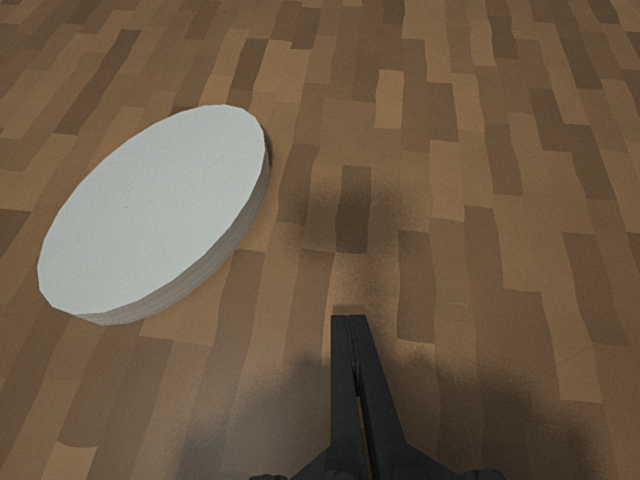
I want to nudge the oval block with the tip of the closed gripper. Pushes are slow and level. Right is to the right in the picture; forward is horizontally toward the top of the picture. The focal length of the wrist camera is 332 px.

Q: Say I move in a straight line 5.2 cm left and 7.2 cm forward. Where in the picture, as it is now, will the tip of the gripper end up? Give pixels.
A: (233, 177)

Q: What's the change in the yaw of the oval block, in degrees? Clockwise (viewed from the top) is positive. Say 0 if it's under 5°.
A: -22
